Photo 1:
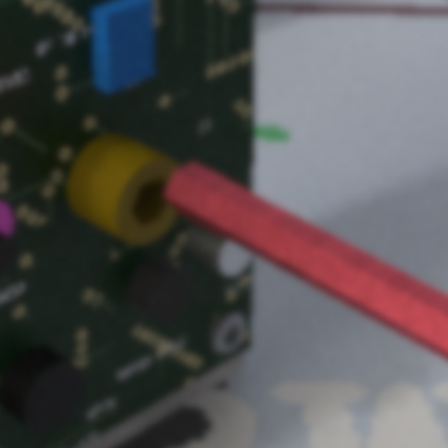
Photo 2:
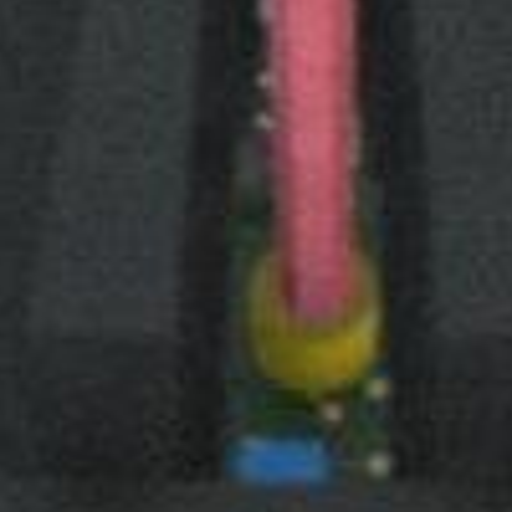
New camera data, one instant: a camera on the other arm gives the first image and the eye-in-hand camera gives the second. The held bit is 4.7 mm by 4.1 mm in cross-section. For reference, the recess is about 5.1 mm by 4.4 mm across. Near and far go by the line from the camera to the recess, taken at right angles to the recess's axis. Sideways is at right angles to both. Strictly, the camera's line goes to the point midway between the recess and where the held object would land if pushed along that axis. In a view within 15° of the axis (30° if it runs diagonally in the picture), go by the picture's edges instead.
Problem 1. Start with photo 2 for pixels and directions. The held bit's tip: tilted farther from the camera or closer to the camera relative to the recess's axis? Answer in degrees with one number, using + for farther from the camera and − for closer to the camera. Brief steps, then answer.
Tip at x=314, y=296
20 mm back along its center line: x=312, y=106
If it were straight, that would be at x=315, y=114
The difference has a component of 7.8 px farther from the camera
At about 13.01 px/mm, that's 7.8 / 13.01 = 0.6 mm
Its rear end leans asin(0.6 / 20) = 2° that way, so its tip points closer to the camera
Final answer: -2
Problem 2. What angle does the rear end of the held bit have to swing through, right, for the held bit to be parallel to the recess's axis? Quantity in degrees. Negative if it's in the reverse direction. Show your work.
Tip at x=314, y=296
20 mm back along its center line: x=312, y=106
If it were straight, that would be at x=315, y=114
The difference has a component of 3.3 px left
At about 16.64 px/mm, that's 3.3 / 16.64 = 0.2 mm
Its rear end leans asin(0.2 / 20) = 1° that way, so its tip points right
Final answer: 1
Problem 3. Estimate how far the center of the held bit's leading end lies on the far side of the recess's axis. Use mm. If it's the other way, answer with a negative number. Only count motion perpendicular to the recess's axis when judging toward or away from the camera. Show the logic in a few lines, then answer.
Photo 2: tip at x=314, y=296, recess at x=313, y=288
Photo 1: tip at x=181, y=185, recess at x=151, y=201
Let g be the gap along the axis, d the offset away from photo 2's camera, and s the offset to the right in photo 2
s ≈ 0.1 mm
In photo 2 it looks -0.6 mm out along the axis: 0.55 g + 0.83 d = -0.6
In photo 1 it looks -2.6 mm across the axis (down is positive): 0.76 d + 0.65 s = -2.6
Solving: g = 4.2 mm, d = -3.5 mm
Final answer: -3.5
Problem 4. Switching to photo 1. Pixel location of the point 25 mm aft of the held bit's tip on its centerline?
x=394, y=299
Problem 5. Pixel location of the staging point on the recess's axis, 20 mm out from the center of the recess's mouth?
x=310, y=285
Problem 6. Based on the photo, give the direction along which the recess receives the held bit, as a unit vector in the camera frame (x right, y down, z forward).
[-0.76, -0.32, 0.57]
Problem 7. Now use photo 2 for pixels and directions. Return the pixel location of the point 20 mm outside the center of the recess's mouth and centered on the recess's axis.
x=314, y=111
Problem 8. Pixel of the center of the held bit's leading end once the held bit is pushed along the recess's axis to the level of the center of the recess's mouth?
x=314, y=330
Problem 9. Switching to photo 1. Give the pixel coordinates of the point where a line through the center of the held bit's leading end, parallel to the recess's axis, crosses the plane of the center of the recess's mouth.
x=150, y=168
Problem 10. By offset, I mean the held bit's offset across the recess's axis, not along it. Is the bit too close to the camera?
Yes.
